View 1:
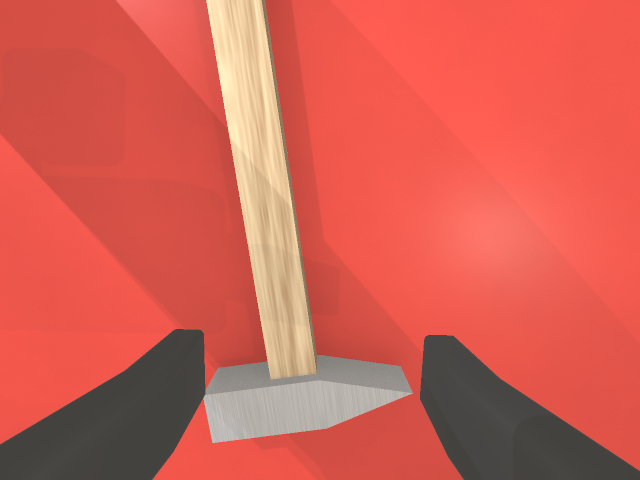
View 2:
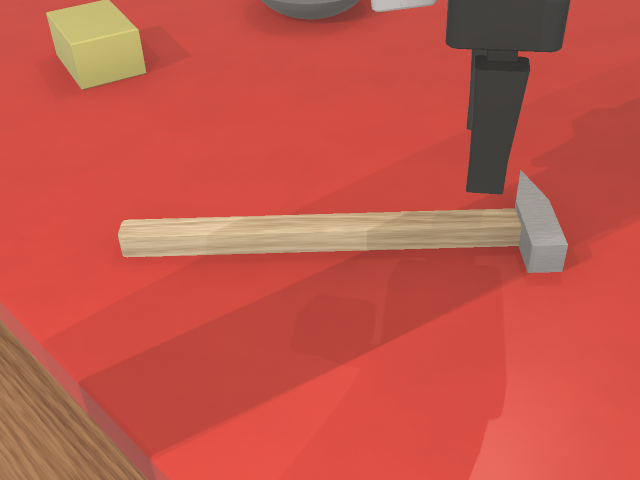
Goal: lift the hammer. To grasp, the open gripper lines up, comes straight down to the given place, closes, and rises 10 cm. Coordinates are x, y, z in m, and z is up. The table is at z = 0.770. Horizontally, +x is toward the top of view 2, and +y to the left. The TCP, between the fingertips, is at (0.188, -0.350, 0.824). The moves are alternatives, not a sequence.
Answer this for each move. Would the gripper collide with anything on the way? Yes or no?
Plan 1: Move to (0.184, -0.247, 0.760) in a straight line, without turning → Yes
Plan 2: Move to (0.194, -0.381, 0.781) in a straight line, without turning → Yes
